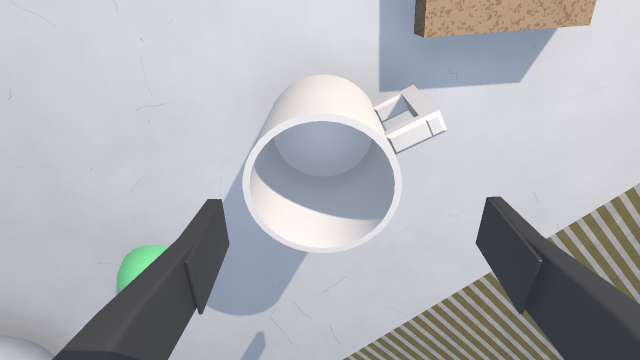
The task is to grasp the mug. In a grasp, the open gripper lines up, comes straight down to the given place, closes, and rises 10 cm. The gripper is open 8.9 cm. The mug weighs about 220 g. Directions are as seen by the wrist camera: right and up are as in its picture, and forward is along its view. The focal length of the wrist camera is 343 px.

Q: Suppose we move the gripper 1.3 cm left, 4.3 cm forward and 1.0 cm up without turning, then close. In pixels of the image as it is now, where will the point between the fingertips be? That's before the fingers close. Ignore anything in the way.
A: [317, 190]

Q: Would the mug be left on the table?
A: Yes
